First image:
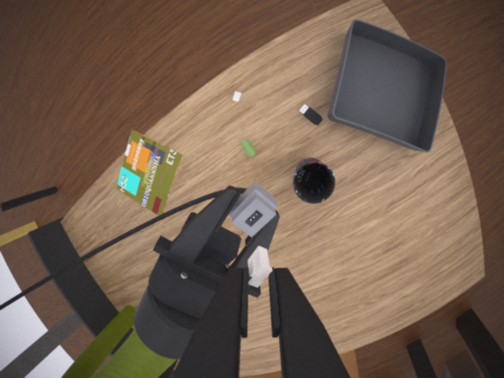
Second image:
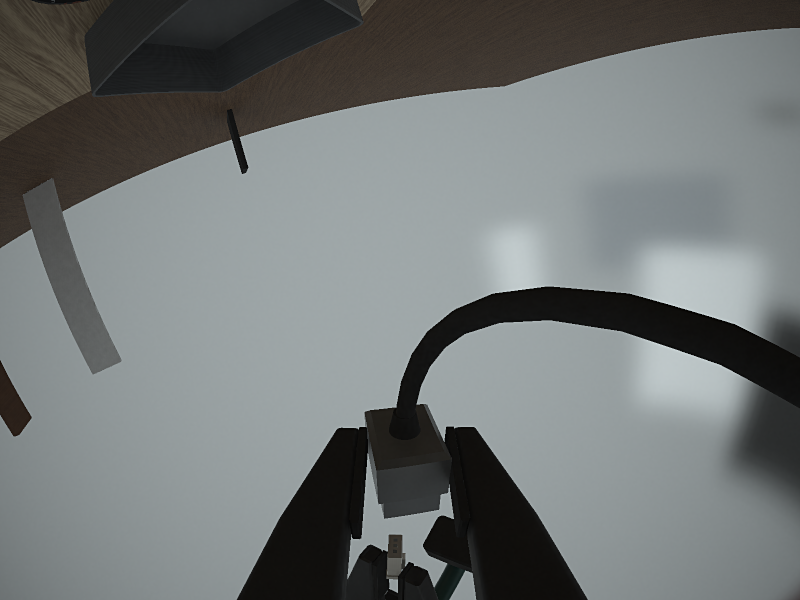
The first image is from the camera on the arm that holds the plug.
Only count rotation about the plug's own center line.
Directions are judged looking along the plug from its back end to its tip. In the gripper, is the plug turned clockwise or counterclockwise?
Clockwise
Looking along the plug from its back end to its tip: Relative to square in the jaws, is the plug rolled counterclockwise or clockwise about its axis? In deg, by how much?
Clockwise, 30°
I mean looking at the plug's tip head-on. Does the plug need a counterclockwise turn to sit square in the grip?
No
